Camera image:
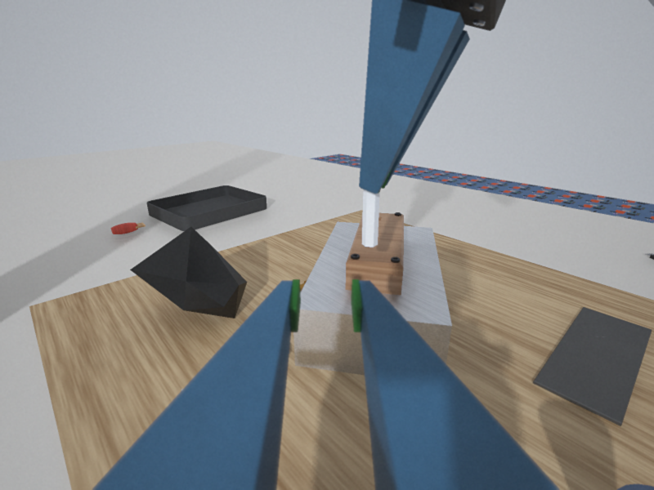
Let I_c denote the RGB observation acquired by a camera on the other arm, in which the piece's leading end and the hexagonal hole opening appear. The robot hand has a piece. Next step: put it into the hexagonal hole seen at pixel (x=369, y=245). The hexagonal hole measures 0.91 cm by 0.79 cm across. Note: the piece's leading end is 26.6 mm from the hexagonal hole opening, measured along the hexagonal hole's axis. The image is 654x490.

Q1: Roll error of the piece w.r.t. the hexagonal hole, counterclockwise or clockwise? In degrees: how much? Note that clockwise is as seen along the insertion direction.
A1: Hard to tell from this view: probably between 8° clockwise and 22° counterclockwise. I'd look again from closer, or from another side.
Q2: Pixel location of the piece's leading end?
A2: (369, 244)
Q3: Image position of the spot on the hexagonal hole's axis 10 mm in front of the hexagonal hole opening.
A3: (370, 232)
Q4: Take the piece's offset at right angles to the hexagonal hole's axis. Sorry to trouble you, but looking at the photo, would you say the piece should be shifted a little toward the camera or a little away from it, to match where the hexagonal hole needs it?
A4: away
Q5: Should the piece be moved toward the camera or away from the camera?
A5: away from the camera
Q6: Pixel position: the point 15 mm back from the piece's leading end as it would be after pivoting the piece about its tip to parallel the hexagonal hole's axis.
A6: (370, 218)
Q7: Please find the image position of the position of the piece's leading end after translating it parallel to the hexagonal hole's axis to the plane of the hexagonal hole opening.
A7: (367, 286)
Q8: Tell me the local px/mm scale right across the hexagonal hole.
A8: 1.4
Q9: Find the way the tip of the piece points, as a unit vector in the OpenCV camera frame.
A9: [0.01, 0.93, 0.37]
